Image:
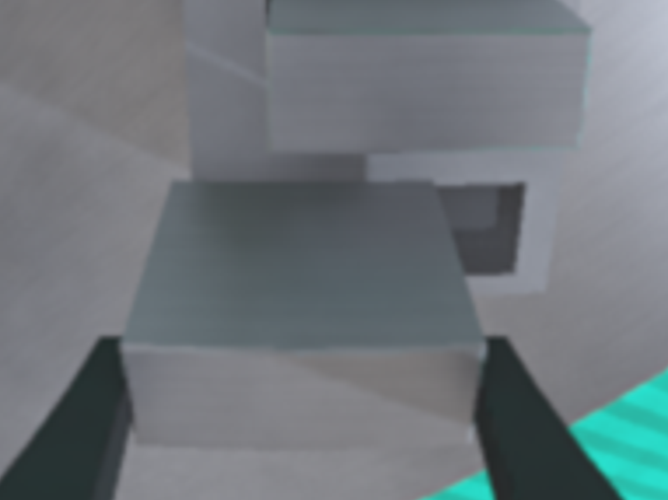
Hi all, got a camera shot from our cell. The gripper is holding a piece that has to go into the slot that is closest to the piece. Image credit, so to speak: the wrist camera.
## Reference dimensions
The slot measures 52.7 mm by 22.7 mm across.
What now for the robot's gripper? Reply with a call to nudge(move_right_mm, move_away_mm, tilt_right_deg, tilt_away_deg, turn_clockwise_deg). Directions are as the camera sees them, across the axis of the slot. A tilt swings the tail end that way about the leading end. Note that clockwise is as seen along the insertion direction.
nudge(18.7, 8.2, 0, 0, 0)
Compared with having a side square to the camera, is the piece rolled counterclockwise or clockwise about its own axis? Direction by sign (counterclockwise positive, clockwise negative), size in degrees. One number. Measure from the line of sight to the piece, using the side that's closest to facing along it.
-0.3
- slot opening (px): (397, 234)
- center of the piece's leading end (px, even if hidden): (302, 225)
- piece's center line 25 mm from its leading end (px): (302, 297)
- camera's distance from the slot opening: 17.2 cm
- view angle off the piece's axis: 29.8°
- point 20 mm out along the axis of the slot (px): (408, 288)
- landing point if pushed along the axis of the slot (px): (302, 210)
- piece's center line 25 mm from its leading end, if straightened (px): (302, 297)
